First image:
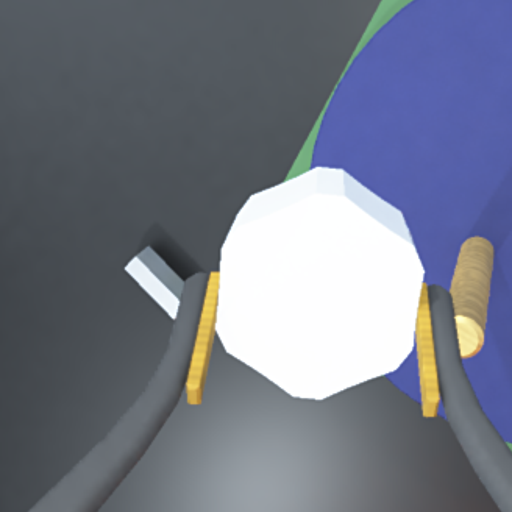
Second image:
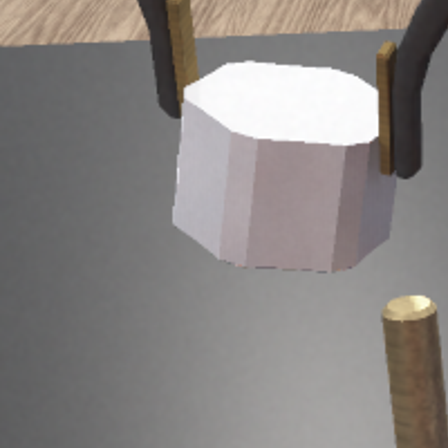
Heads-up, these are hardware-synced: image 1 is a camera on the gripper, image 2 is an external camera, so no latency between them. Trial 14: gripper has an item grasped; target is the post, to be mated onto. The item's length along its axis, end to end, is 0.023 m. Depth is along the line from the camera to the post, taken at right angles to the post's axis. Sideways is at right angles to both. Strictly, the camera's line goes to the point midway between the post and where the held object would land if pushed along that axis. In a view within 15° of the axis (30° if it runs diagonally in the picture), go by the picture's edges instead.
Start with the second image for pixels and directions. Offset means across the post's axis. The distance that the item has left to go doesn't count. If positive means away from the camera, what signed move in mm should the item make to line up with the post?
-25.0 mm
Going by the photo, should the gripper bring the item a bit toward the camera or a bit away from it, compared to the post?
A bit toward the camera, 25.0 mm.
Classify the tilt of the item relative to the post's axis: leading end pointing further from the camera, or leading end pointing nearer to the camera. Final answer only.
further
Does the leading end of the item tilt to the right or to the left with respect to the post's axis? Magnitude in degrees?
12° left
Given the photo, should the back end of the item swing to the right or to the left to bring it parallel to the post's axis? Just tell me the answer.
left
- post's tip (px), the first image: (460, 339)
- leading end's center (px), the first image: (320, 258)
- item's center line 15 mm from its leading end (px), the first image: (318, 284)
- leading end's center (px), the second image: (282, 227)
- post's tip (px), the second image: (408, 304)
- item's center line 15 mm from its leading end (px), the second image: (291, 146)
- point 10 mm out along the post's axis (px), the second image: (402, 246)
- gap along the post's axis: 6.0 mm
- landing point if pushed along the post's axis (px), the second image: (286, 260)
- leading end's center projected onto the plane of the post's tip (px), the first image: (327, 249)
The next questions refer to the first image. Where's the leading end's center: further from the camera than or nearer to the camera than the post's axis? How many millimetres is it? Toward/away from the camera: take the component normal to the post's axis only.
5.2 mm nearer
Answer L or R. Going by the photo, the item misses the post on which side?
L
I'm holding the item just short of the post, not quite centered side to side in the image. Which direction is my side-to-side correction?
Rightward.
